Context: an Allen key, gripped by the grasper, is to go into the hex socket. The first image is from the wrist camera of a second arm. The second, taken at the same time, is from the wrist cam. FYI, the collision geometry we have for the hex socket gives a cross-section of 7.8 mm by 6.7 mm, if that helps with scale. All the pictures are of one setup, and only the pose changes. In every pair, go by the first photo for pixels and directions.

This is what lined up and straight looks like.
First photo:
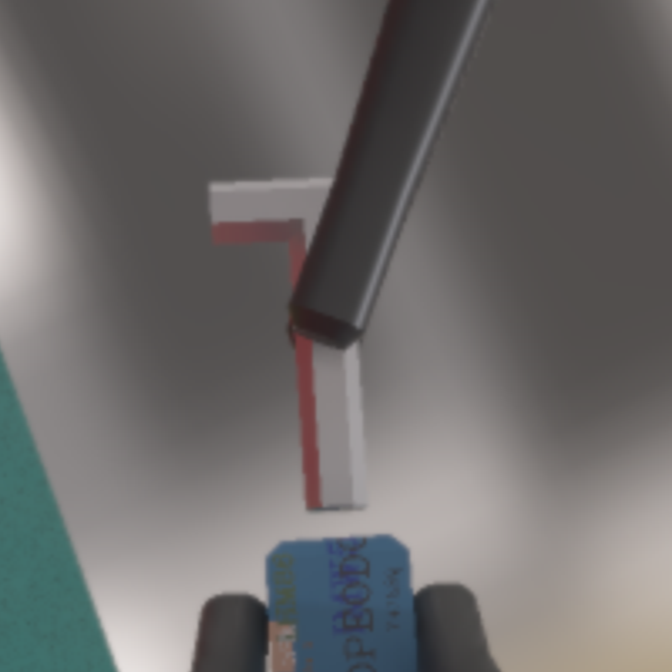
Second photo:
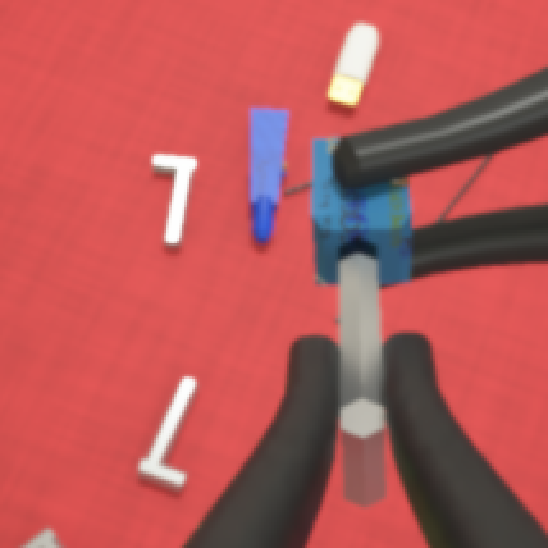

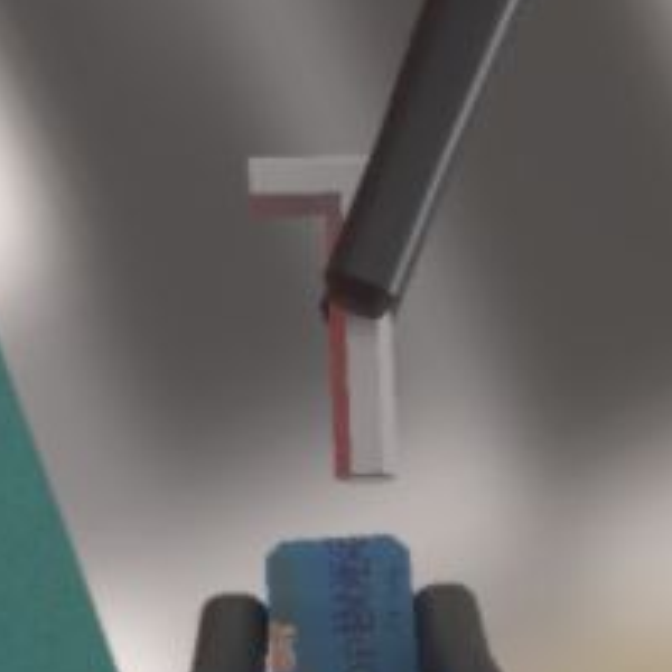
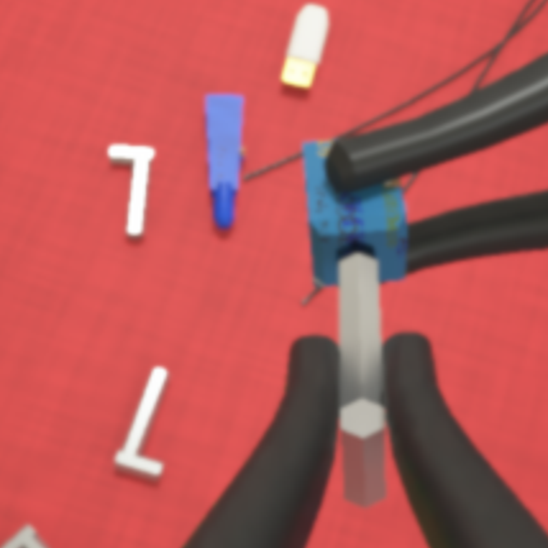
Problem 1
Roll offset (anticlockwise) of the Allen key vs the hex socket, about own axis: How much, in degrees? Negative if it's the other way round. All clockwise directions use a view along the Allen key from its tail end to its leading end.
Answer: 0.0
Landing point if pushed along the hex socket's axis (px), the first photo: (369, 537)
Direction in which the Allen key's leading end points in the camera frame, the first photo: [0.04, 0.99, -0.14]

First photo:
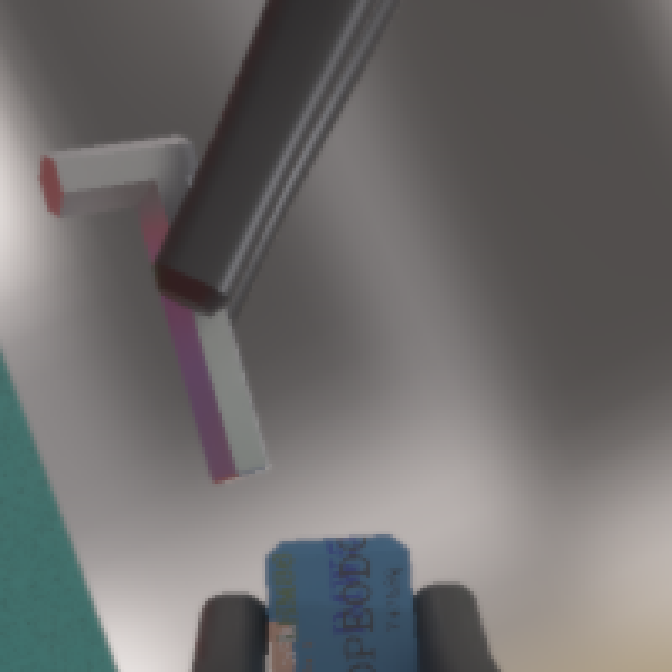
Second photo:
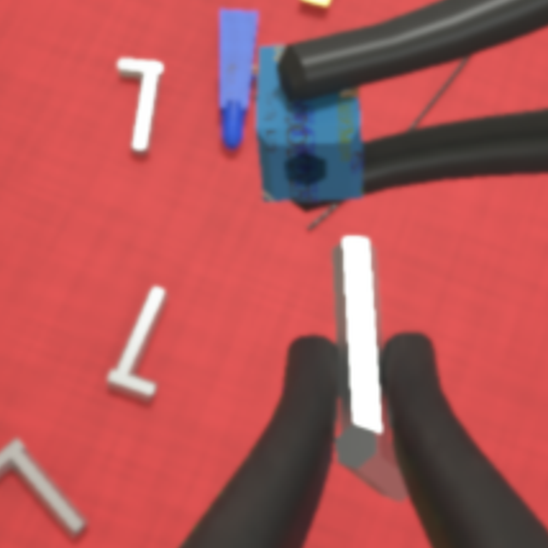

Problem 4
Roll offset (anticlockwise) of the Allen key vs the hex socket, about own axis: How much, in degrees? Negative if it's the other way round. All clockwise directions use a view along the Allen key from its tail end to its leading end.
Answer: +23.6
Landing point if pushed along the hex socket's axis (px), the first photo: (246, 543)
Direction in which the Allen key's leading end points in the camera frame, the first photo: [0.27, 0.96, -0.03]

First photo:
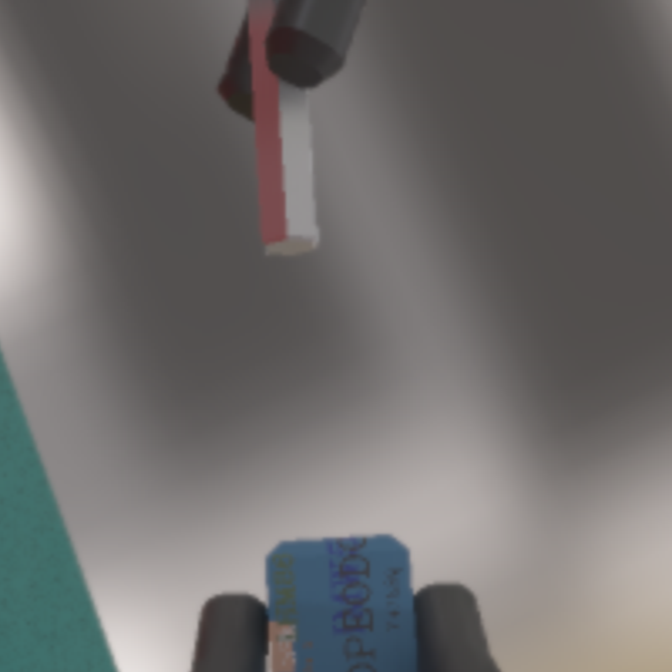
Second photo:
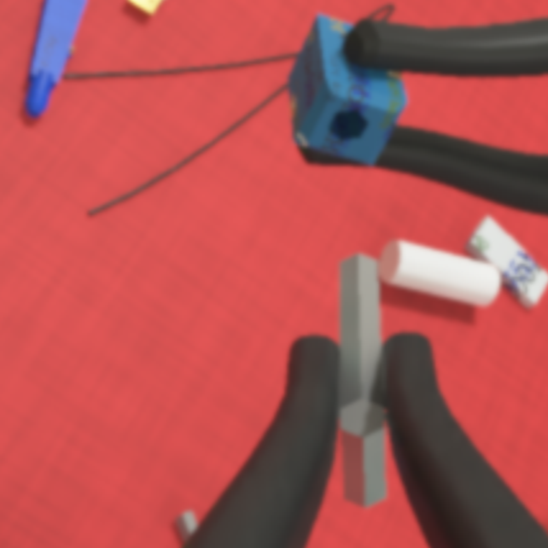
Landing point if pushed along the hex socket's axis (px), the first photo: (308, 541)
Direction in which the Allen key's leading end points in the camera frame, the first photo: [0.07, 0.99, -0.15]

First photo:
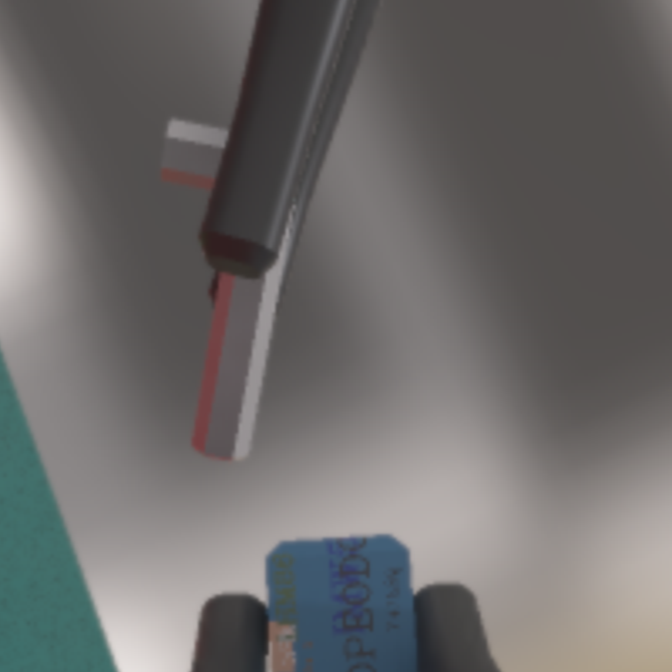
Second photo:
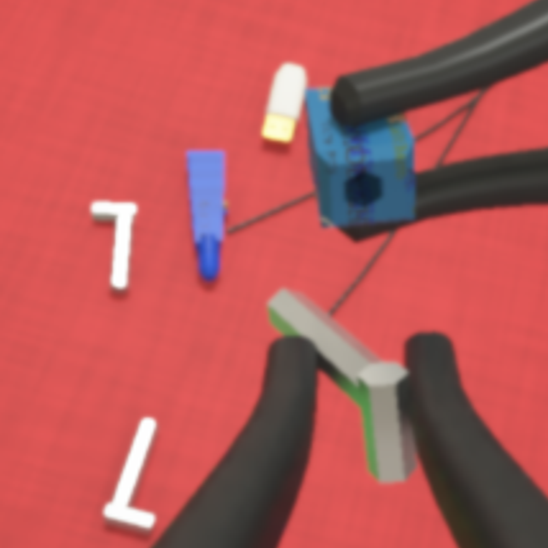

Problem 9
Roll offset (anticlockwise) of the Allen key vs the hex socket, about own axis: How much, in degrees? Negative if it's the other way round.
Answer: -0.3
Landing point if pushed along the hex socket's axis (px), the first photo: (224, 551)
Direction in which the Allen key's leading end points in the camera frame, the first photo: [-0.20, 0.95, 0.26]
